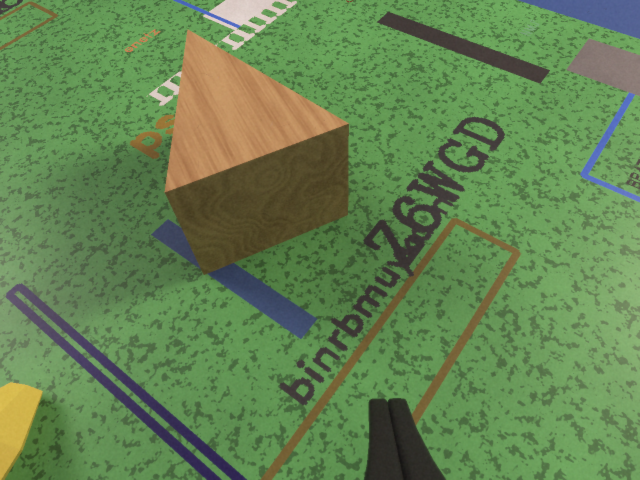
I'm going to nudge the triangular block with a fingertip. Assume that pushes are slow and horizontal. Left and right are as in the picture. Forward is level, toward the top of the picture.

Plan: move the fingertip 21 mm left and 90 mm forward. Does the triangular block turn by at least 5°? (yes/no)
yes

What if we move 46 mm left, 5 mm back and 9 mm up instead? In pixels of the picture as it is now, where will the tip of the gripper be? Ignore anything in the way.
(167, 422)

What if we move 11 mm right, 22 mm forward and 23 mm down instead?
(415, 352)

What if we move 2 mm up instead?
(387, 406)
